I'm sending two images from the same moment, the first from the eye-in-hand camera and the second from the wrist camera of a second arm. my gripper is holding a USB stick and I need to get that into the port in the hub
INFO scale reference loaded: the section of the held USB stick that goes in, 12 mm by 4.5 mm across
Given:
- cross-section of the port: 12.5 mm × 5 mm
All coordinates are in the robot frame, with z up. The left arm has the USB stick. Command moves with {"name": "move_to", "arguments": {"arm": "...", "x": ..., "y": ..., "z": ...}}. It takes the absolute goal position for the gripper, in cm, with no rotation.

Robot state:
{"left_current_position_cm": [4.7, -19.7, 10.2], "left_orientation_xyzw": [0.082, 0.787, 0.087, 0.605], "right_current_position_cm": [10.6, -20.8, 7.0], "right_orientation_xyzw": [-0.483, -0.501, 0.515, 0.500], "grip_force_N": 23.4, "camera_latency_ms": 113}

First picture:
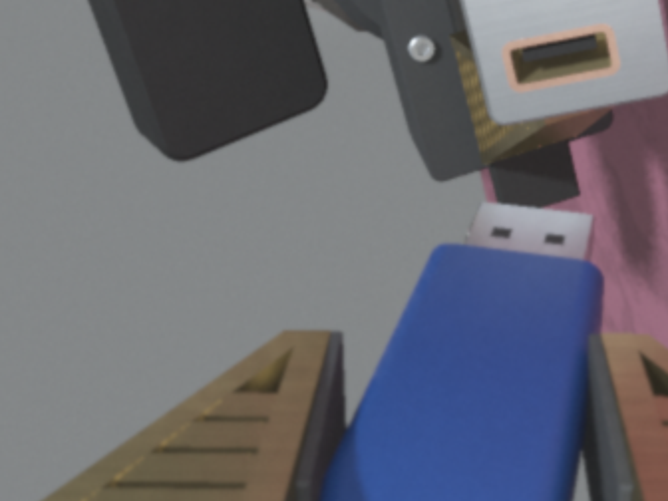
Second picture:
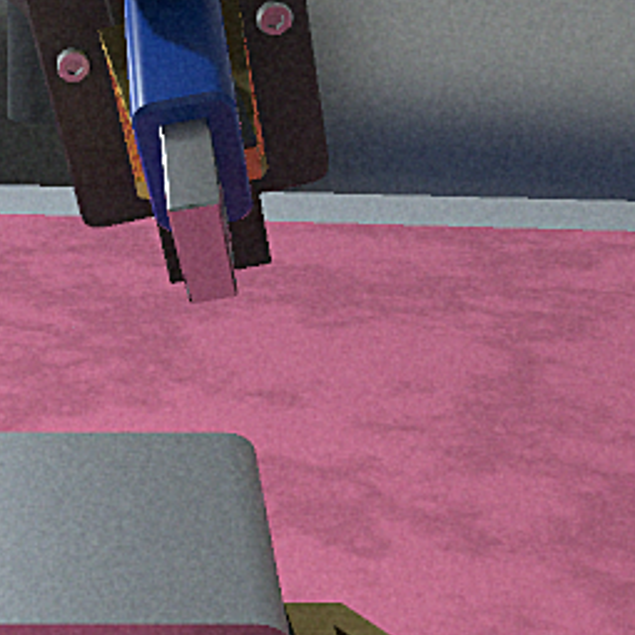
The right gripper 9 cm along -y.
{"name": "move_to", "arguments": {"arm": "right", "x": 10.6, "y": -29.8, "z": 7.0}}
